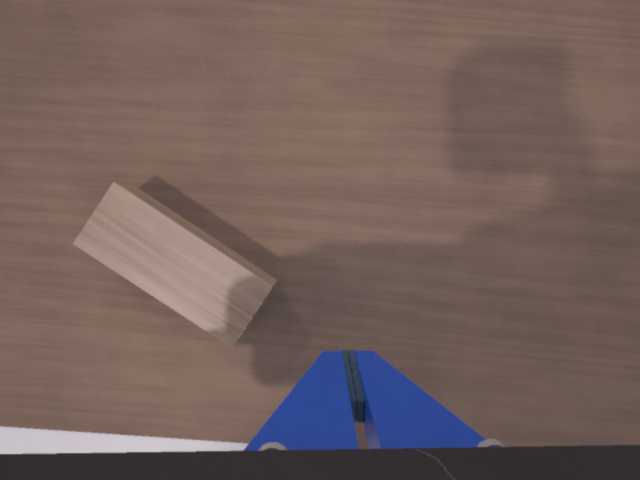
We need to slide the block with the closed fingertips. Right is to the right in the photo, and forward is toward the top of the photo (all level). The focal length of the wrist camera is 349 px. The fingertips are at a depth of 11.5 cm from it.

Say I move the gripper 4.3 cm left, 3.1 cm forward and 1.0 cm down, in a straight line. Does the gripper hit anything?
Yes

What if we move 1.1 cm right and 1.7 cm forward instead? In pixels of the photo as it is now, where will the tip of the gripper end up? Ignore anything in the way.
(382, 307)

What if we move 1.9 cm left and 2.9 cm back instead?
(289, 446)
